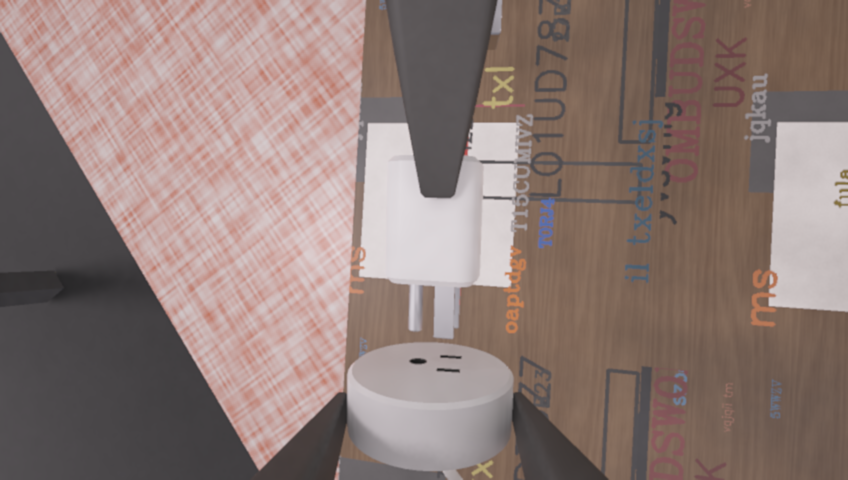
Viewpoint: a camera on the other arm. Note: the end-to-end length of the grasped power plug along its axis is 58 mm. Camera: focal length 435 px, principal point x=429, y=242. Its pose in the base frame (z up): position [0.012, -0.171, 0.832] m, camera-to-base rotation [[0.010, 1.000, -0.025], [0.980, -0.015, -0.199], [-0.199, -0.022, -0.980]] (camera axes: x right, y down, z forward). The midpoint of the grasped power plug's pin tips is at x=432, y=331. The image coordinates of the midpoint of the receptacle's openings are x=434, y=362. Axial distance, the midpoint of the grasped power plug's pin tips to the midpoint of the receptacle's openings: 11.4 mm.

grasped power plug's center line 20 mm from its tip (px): x=433, y=273
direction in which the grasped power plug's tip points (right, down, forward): [-0.03, 1.00, 0.09]
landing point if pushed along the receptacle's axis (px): x=431, y=363
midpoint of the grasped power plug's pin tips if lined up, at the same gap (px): x=435, y=330
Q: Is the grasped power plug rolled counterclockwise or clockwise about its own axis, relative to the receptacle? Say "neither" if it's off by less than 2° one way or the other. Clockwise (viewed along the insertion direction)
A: clockwise
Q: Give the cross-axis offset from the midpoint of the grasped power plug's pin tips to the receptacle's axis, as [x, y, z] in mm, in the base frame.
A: [-0.1, 1.0, -1.5]
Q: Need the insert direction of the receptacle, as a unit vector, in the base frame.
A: [0.99, -0.06, -0.11]
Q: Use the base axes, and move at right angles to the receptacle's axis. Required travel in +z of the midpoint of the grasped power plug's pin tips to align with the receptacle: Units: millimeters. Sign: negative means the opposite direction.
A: -1.5
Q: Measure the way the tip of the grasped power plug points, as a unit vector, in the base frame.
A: [0.99, -0.06, -0.10]
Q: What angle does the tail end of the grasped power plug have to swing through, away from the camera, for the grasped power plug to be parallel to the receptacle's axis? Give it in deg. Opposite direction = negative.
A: 0
